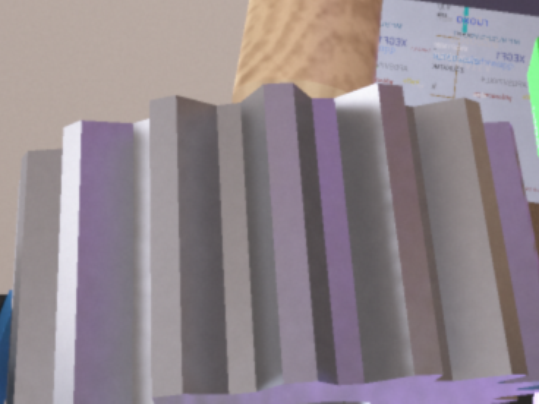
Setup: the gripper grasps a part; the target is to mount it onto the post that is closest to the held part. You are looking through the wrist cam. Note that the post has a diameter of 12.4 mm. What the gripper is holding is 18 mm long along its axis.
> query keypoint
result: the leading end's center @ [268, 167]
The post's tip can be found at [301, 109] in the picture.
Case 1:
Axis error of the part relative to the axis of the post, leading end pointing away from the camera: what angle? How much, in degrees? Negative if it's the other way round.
-4

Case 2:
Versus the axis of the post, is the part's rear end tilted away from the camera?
yes

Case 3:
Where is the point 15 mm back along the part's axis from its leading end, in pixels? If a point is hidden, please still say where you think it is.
[282, 366]

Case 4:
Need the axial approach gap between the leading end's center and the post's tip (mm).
5.8 mm

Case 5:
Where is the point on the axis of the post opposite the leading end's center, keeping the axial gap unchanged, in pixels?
[292, 174]

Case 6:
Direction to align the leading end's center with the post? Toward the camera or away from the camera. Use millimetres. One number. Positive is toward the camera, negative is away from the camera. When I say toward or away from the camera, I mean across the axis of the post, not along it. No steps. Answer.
-0.9

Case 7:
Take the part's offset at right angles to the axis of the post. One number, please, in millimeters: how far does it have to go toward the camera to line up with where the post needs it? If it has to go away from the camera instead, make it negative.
-0.9 mm

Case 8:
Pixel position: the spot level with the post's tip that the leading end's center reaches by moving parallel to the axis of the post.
[278, 102]

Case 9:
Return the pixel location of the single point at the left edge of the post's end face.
[231, 99]

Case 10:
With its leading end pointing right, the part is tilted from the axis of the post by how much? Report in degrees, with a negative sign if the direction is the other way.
-12

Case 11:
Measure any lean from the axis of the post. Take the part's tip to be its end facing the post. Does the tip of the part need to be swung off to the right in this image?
Yes.

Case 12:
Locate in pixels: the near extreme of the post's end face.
[306, 80]
